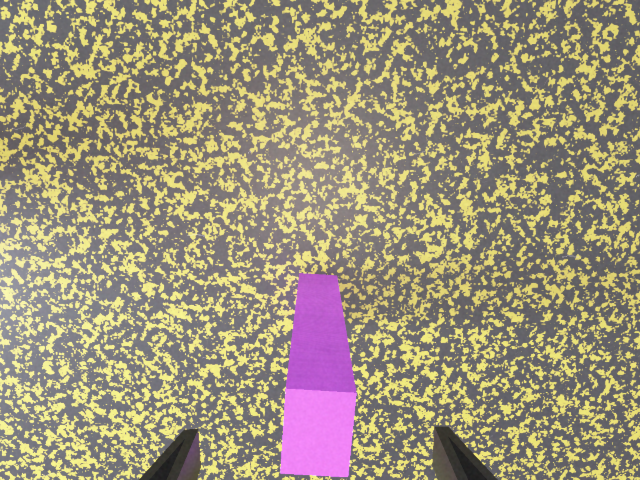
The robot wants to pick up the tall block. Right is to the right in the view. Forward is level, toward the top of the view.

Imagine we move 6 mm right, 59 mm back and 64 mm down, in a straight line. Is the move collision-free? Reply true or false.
true

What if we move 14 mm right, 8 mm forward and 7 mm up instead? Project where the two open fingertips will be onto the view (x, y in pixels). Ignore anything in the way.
(244, 437) and (493, 435)

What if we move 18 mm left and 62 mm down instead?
(195, 349) and (353, 347)

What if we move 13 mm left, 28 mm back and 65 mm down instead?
(211, 403) and (362, 401)
